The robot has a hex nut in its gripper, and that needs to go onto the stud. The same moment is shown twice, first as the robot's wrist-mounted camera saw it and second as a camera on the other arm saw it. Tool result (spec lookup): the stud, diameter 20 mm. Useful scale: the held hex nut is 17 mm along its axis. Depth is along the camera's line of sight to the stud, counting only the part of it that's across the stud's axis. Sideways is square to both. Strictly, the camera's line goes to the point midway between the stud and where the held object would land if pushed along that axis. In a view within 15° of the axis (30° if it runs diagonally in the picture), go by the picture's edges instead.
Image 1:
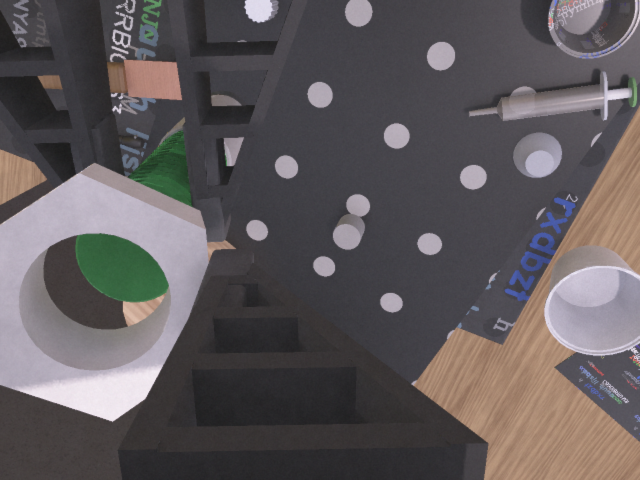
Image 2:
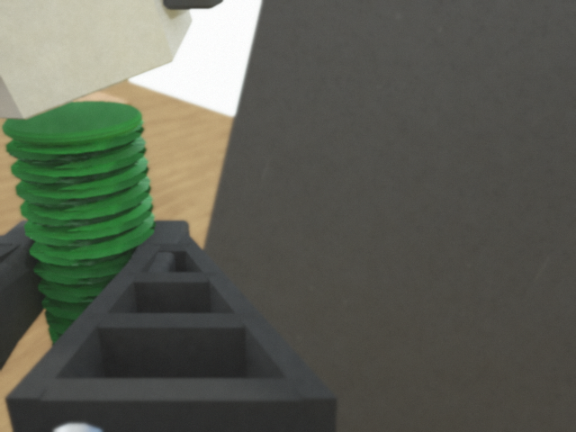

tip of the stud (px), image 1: x=128, y=256
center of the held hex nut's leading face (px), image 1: x=108, y=272
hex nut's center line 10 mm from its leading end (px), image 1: x=102, y=289
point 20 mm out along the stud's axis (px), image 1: x=92, y=308
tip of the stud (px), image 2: x=73, y=115
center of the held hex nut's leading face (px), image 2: x=76, y=66
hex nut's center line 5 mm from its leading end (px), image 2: x=60, y=30
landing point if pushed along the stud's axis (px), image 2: x=84, y=115
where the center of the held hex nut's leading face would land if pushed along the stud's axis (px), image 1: x=120, y=256

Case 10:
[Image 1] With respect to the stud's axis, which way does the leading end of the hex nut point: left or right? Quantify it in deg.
12 deg left

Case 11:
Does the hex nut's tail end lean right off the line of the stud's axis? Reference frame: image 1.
yes

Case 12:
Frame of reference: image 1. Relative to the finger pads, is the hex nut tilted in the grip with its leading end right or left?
left

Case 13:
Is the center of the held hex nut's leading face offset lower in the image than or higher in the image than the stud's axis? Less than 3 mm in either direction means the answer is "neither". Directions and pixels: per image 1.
neither

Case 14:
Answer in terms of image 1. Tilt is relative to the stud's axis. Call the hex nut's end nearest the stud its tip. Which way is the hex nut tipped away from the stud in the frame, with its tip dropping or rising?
dropping

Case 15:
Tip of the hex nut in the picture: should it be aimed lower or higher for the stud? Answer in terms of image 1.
higher

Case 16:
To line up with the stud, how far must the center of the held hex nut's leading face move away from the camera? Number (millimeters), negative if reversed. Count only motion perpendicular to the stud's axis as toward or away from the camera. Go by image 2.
0.6

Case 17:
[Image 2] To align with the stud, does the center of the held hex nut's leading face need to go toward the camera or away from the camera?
away

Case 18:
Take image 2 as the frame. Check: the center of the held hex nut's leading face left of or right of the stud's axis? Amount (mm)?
1.4 mm right
